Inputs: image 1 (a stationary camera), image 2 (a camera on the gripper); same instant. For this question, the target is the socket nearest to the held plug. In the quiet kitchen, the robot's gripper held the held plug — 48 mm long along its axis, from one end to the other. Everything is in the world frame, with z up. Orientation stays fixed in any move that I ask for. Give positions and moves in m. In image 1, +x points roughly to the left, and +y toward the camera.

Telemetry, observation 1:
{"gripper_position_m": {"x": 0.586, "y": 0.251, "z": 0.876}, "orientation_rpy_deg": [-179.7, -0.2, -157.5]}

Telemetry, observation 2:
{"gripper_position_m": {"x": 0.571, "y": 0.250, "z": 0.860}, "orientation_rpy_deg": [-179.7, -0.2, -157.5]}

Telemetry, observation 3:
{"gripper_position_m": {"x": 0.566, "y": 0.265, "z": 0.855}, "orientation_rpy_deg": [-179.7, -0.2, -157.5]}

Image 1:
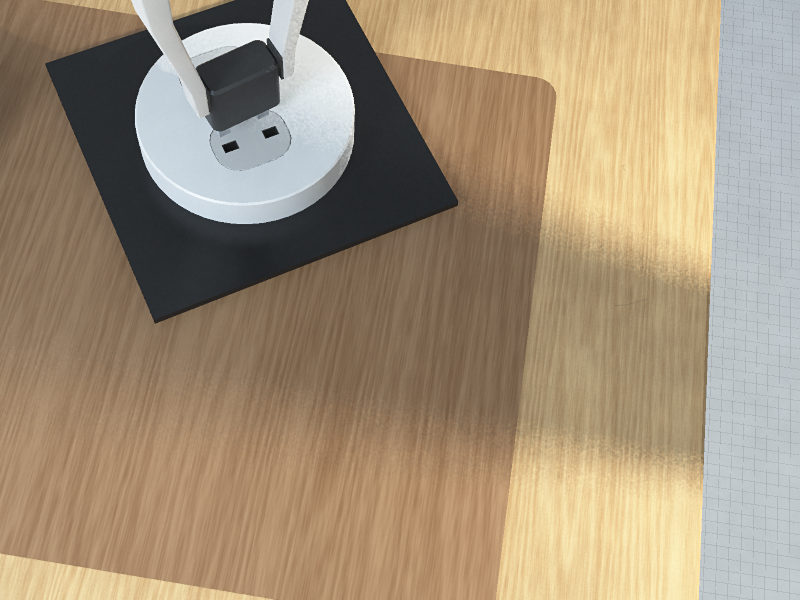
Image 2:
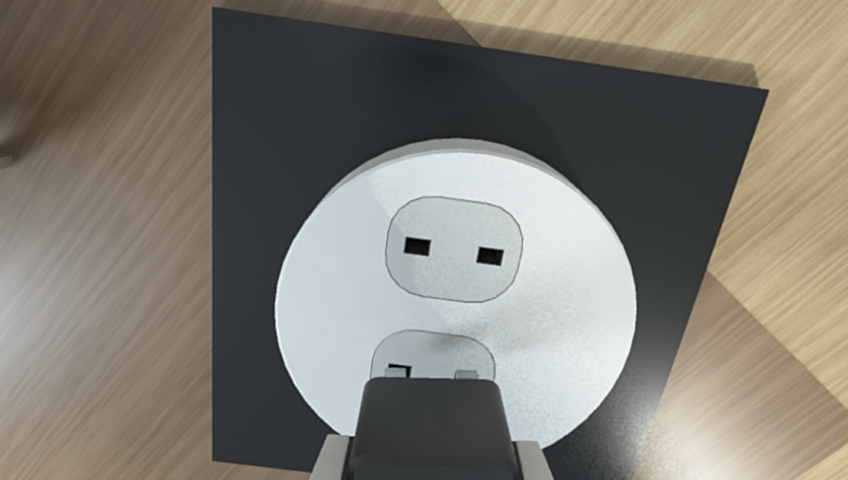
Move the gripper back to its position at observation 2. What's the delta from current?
{"x": 0.005, "y": -0.015, "z": 0.005}
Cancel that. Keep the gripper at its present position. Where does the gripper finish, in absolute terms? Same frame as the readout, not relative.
{"x": 0.566, "y": 0.265, "z": 0.855}
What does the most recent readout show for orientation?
[-179.7, -0.2, -157.5]
